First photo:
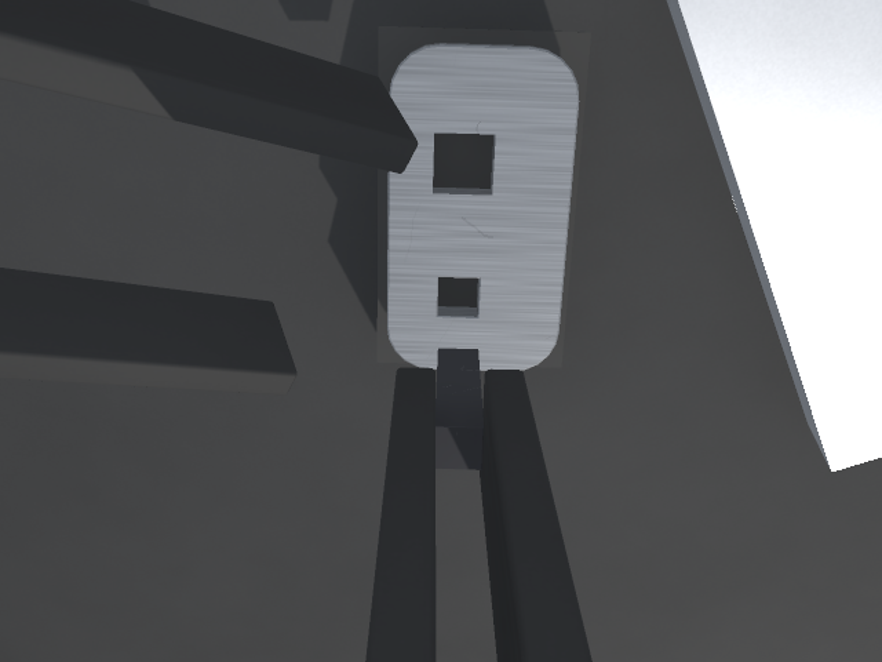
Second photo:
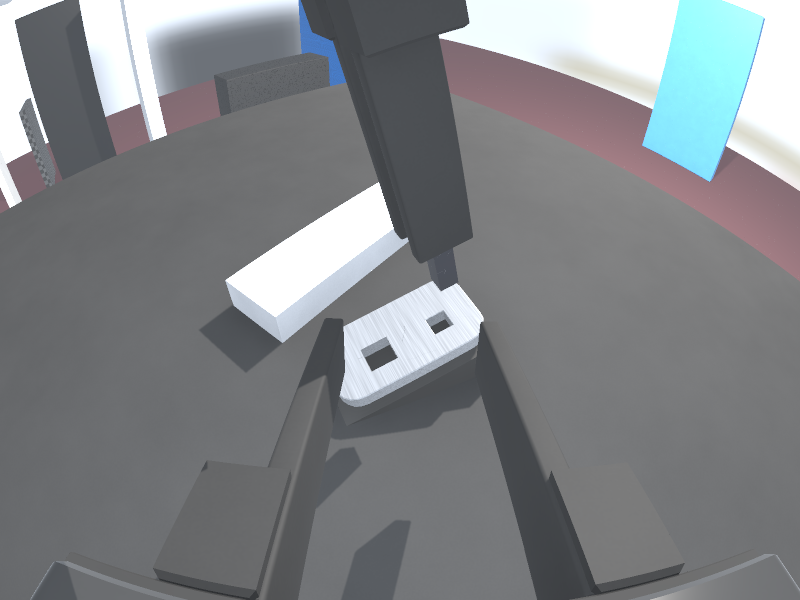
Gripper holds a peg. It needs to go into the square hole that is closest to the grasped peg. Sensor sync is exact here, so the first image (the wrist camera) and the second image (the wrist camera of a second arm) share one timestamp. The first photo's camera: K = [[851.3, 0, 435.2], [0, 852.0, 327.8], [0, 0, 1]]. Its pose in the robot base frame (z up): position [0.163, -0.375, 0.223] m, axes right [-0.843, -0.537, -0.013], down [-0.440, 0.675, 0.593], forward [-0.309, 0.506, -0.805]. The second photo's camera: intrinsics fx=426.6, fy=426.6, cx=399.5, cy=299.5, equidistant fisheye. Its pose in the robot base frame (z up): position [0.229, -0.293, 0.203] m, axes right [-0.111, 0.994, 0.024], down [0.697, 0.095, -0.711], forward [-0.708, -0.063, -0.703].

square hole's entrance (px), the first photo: (458, 297)
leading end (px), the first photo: (457, 366)
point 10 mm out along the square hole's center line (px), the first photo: (459, 313)
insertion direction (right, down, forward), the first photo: [0.01, -0.36, 0.93]
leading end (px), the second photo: (444, 280)
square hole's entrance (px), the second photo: (439, 322)
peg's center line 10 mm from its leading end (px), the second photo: (441, 263)
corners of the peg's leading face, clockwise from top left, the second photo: (431, 278), (448, 270), (458, 282), (440, 291)
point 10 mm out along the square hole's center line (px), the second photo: (435, 308)
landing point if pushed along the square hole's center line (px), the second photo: (452, 315)
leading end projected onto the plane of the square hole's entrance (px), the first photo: (455, 324)
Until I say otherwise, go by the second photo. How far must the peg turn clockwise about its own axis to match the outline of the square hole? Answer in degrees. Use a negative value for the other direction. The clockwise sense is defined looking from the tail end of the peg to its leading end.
0
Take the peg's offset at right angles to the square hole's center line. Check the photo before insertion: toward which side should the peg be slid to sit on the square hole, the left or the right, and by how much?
The left, 6.1 mm
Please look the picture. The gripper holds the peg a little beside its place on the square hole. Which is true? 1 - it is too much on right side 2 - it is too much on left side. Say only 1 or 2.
1
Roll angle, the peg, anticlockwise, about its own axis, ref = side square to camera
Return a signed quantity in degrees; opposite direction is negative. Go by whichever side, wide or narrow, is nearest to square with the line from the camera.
21
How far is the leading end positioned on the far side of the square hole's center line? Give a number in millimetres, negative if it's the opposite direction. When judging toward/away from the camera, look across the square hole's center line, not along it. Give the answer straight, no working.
1.7
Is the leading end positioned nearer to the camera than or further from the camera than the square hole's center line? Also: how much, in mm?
further, 1.7 mm
